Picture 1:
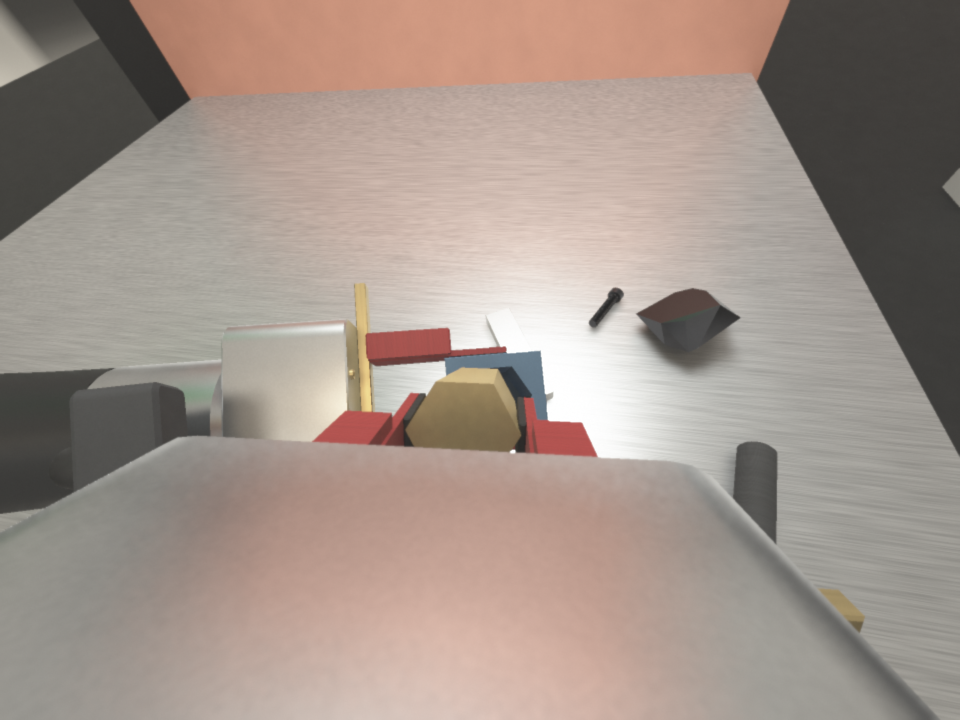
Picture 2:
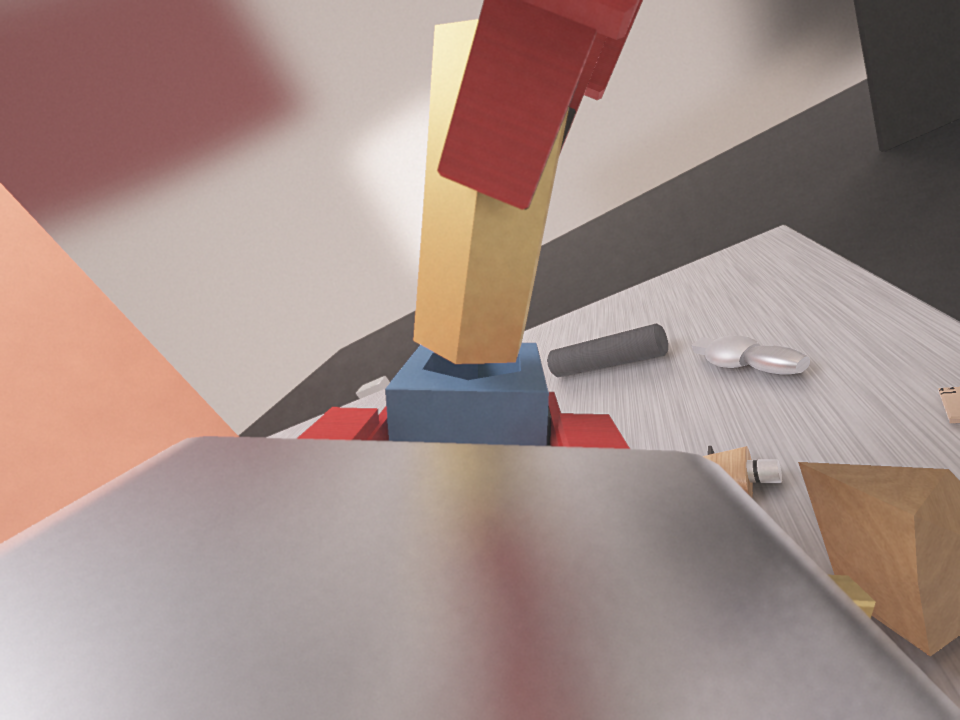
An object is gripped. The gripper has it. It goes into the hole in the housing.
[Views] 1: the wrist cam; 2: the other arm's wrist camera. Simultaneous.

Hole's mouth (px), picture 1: [497, 398]
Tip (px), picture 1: [478, 399]
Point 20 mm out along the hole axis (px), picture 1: [501, 396]
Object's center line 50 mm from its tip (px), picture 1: [468, 420]
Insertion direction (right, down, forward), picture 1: [-0.05, 0.13, 0.99]
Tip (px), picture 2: [470, 340]
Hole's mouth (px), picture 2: [473, 361]
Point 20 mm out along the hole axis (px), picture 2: [472, 298]
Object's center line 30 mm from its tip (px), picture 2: [485, 232]
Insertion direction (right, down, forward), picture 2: [0.01, 0.95, 0.31]
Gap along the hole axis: 9.4 mm
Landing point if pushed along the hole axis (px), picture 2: [471, 371]
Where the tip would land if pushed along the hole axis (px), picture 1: [477, 399]

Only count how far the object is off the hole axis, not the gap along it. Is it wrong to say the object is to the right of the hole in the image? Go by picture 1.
Yes

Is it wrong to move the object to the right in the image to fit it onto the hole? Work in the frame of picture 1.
No

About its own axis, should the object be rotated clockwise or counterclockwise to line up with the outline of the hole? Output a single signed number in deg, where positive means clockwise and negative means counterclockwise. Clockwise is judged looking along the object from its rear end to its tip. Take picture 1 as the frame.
-7.3

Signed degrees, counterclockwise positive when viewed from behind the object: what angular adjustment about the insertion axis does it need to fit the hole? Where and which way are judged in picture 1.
+7.3

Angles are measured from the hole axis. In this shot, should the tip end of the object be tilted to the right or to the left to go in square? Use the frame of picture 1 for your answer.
It should be tilted to the left.

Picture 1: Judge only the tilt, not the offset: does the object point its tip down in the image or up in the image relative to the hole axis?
Up

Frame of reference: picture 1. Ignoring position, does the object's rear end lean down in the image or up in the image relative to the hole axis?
Down

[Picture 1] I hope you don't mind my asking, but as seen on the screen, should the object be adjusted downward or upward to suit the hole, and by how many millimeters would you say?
Upward, 0.9 mm

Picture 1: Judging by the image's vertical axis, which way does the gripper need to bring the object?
Up

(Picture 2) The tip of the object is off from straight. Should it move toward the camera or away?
toward

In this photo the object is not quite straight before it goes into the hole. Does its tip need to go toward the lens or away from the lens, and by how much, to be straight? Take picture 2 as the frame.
Toward the lens, 8.1°
